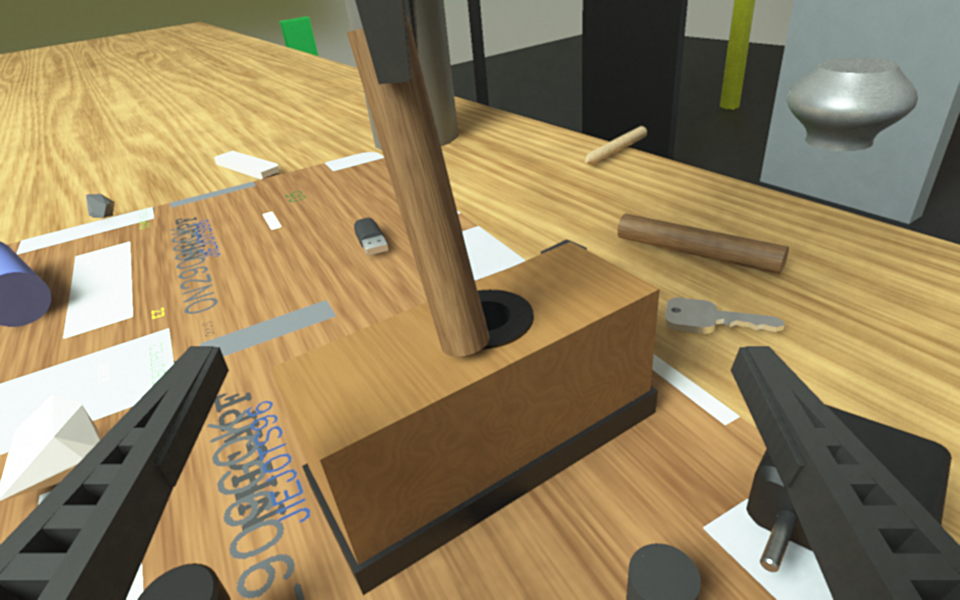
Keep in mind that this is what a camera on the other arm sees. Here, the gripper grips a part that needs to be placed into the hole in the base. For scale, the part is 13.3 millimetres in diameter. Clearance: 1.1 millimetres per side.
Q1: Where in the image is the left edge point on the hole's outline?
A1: (458, 319)
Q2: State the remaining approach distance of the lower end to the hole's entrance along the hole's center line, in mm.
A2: 1.2 mm
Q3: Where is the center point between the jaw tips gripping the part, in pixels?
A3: (400, 69)
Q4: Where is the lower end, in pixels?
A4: (465, 342)
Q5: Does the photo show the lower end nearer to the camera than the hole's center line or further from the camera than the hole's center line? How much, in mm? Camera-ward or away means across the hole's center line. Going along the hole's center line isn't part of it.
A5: 13.2 mm nearer
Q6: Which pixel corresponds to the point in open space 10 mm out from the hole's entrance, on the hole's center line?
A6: (481, 286)
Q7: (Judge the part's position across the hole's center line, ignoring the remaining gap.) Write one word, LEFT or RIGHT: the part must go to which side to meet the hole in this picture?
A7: RIGHT
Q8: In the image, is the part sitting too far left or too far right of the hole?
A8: Left
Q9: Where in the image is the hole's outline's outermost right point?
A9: (510, 312)
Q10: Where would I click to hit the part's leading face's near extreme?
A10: (466, 355)
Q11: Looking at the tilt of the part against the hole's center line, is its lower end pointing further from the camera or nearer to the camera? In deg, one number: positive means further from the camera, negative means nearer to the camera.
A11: -7
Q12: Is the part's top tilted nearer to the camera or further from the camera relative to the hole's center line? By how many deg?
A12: 7 deg further
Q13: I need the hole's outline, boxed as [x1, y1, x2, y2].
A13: [458, 301, 510, 331]
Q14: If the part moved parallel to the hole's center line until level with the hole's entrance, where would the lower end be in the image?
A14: (465, 346)
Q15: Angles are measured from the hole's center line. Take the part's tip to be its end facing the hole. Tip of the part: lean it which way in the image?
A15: Left
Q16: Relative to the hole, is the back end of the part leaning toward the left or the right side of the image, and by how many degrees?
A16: Toward the left side, 7 degrees
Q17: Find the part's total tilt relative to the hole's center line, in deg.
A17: 9
